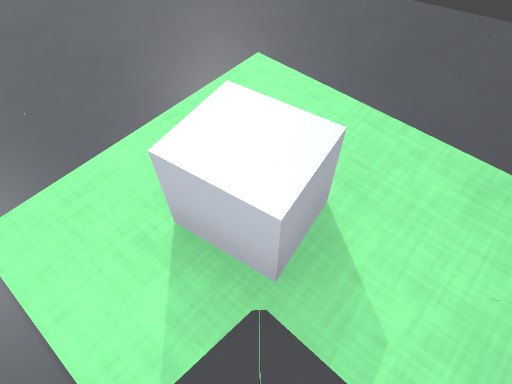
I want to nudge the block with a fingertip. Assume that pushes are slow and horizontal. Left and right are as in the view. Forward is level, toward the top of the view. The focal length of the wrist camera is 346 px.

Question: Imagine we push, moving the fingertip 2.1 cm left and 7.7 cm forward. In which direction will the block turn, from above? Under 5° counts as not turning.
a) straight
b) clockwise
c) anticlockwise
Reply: b

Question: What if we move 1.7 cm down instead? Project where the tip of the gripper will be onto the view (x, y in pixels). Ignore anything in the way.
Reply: [259, 335]

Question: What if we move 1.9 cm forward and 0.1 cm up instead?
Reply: [259, 278]
